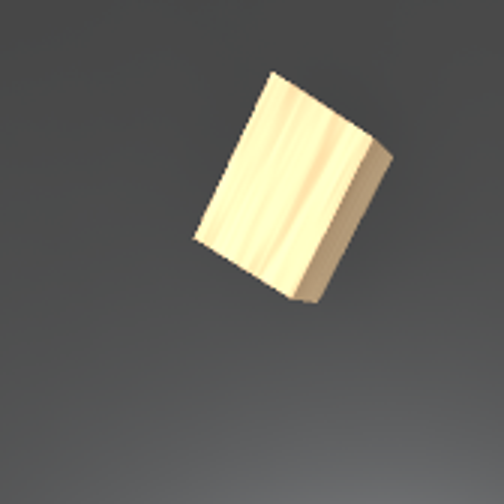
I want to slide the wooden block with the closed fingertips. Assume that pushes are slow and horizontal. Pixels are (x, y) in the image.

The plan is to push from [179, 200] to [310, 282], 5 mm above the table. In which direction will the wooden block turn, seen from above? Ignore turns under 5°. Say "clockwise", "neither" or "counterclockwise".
counterclockwise
